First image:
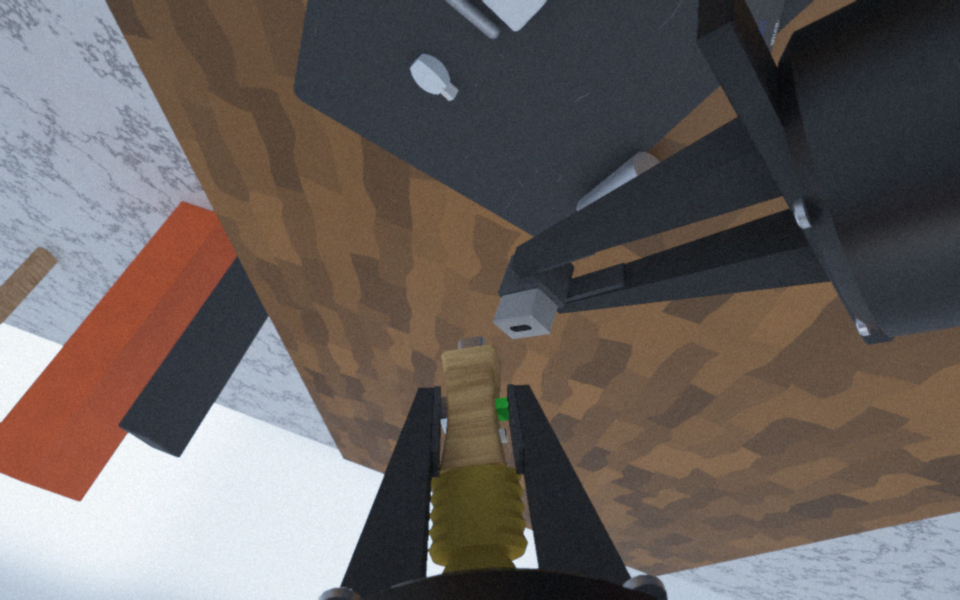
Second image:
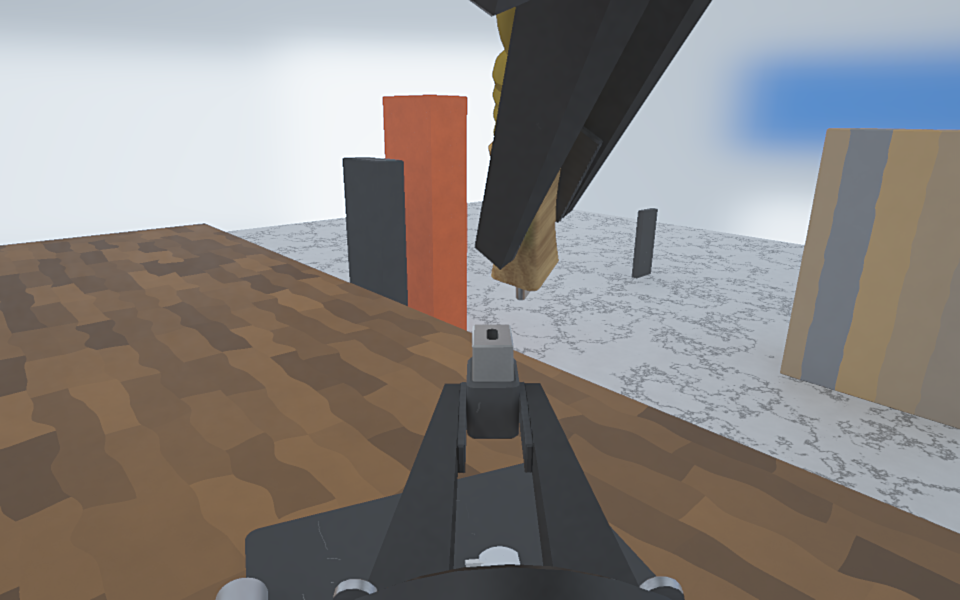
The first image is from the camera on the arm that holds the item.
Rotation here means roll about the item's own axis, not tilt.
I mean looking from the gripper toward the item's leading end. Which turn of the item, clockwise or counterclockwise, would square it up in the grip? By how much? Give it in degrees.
11 degrees clockwise
